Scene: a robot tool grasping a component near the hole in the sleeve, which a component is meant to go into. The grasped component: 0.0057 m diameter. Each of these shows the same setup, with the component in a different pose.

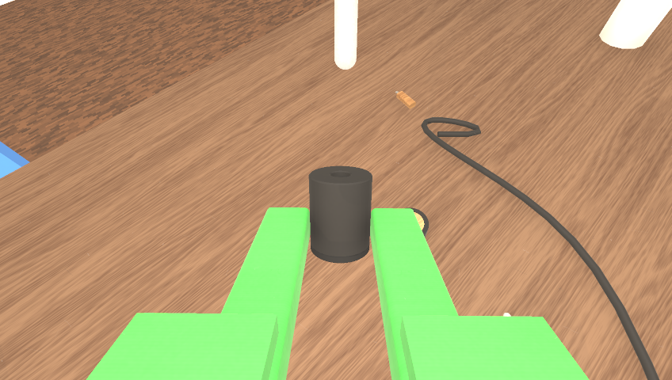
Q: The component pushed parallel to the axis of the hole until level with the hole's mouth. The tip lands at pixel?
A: (343, 174)
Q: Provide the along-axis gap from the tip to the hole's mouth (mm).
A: 28.5 mm

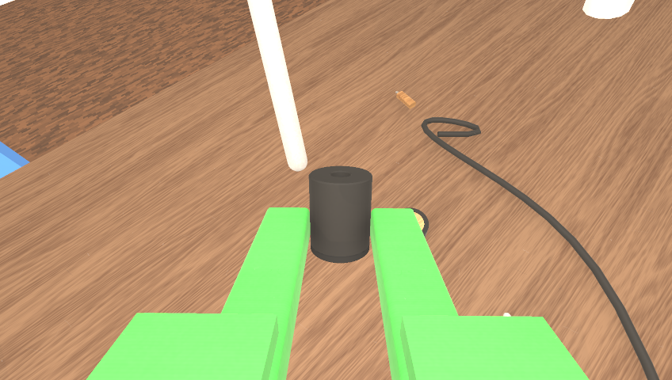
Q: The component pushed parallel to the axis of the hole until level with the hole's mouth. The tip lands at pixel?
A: (299, 173)
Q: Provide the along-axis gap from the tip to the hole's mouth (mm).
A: 1.0 mm

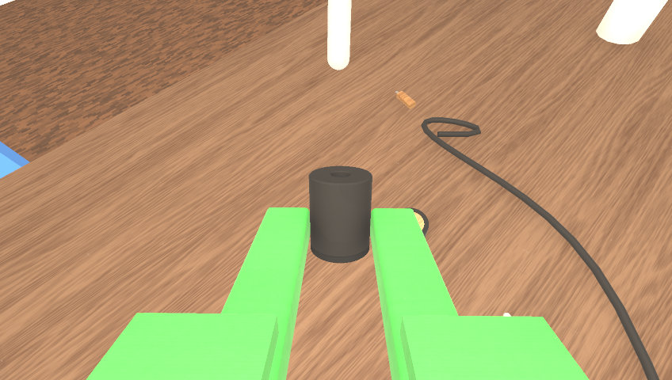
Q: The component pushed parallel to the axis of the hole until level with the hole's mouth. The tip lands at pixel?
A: (337, 175)
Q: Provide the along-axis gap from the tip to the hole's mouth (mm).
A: 28.4 mm

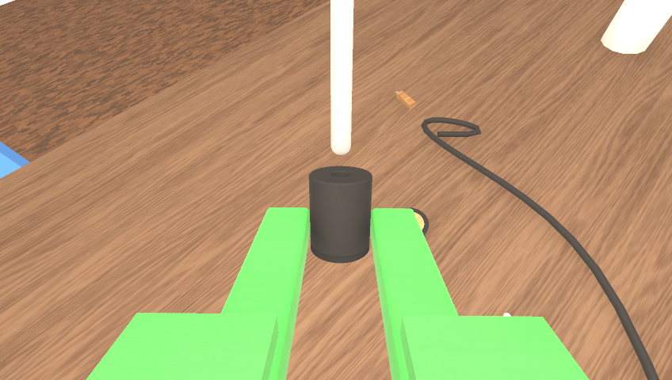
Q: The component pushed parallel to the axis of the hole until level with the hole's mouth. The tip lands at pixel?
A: (340, 173)
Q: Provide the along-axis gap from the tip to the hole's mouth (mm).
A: 5.7 mm
